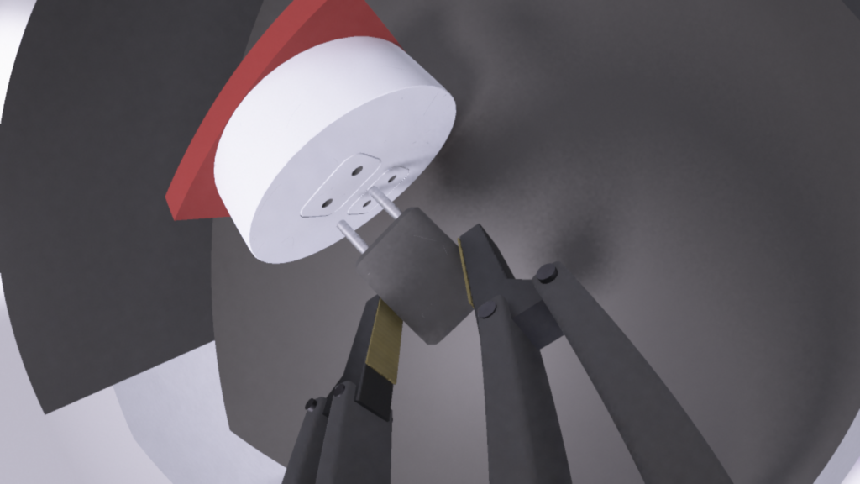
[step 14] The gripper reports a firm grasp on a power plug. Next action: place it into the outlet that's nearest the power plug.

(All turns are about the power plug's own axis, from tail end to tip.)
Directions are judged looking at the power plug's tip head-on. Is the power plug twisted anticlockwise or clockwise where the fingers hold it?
Anticlockwise
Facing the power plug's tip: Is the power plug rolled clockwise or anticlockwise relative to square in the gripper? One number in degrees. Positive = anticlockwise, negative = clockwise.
13.0
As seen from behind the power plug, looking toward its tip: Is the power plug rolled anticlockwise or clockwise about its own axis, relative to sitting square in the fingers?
Clockwise
